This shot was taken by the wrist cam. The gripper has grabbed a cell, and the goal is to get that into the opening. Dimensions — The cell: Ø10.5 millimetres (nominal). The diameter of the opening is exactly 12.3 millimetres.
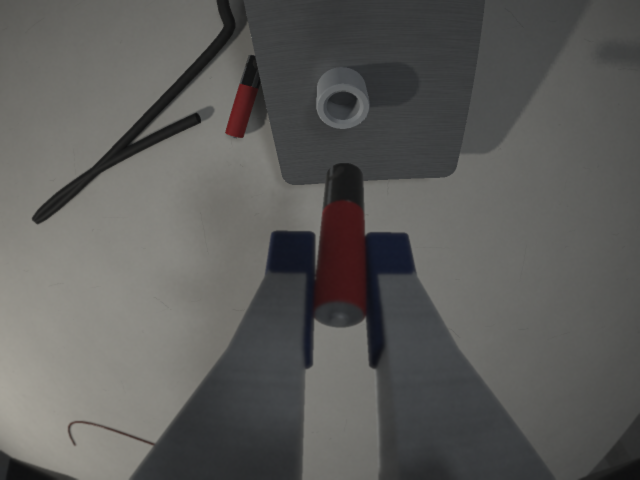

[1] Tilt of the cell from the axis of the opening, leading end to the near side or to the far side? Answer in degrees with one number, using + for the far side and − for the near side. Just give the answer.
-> 6
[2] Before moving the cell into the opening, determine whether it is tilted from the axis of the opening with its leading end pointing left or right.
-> Right
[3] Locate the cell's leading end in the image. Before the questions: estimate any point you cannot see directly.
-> (344, 177)
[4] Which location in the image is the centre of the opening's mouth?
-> (343, 107)
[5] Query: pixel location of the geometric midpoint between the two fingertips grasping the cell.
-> (339, 247)
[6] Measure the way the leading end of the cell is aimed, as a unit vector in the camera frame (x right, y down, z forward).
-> [0.07, -0.73, 0.68]
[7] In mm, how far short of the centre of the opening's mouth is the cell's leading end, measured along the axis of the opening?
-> 39 mm
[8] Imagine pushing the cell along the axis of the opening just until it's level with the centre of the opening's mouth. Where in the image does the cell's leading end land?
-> (339, 107)
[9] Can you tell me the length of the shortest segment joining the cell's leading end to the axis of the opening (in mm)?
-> 2
